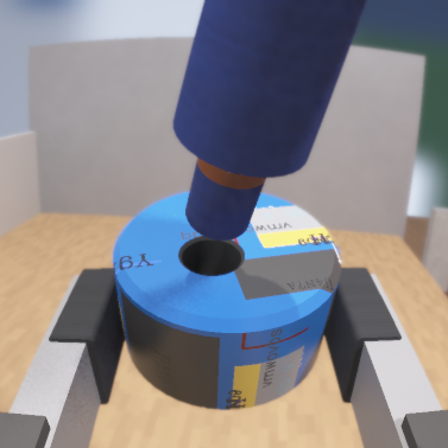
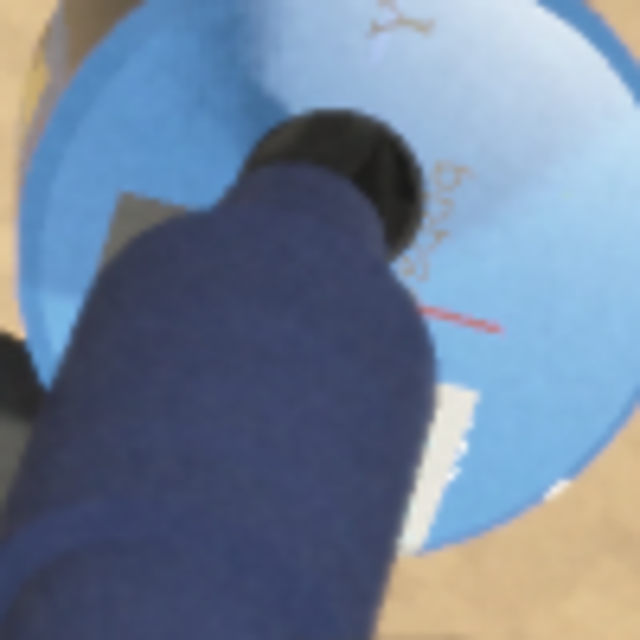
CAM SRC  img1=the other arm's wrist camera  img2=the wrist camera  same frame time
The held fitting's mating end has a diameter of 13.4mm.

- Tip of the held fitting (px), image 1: [216, 218]
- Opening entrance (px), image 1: [211, 254]
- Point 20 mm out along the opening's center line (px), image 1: [213, 177]
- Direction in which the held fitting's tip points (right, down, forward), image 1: [-0.24, 0.62, 0.75]
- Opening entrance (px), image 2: [330, 200]
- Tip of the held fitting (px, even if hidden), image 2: [297, 242]
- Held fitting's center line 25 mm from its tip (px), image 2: [244, 402]
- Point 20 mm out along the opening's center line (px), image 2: [362, 293]
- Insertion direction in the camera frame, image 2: [-0.04, -0.51, 0.86]
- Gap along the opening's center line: 12.7 mm
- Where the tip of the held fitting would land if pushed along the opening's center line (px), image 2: [280, 185]
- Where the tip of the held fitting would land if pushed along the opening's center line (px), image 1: [215, 265]
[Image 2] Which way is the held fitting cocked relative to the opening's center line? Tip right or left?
Right
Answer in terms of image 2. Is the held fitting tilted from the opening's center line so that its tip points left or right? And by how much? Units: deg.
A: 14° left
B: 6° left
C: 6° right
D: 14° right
D
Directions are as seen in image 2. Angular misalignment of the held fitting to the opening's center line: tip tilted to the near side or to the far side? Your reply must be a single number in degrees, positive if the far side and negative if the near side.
0
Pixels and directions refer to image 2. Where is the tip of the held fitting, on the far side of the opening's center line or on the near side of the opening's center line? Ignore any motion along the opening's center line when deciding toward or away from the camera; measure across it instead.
Near side
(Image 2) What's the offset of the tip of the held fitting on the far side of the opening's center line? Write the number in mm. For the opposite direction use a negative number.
-2.4
